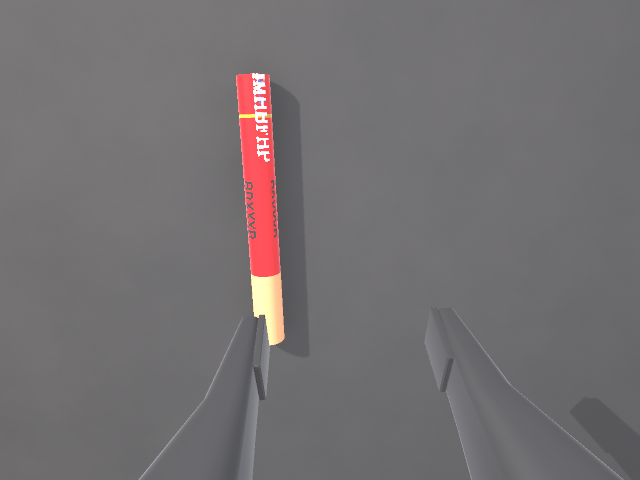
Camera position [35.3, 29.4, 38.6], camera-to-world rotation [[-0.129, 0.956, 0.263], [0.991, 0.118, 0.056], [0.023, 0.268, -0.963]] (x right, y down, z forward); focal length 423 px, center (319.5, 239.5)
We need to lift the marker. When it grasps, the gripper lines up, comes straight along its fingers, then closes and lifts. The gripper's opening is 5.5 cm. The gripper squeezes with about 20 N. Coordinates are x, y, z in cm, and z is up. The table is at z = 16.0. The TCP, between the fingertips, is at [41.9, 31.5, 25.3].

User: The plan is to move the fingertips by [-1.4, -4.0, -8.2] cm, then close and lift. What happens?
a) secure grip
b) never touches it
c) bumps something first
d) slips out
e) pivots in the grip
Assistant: a

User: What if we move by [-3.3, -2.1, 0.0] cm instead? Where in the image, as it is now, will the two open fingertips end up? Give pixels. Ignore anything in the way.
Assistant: [211, 232] and [382, 226]

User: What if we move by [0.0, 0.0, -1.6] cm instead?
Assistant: [271, 311] and [415, 304]

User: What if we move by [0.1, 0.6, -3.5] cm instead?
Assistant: [289, 295] and [417, 289]

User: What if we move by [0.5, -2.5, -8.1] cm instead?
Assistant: [235, 261] and [339, 257]

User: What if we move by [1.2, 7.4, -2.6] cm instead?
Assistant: [445, 346] and [575, 340]

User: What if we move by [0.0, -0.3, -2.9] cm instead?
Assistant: [266, 296] and [400, 290]

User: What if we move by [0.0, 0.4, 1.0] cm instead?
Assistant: [277, 348] and [448, 340]

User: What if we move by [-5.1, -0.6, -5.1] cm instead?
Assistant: [277, 165] and [405, 160]
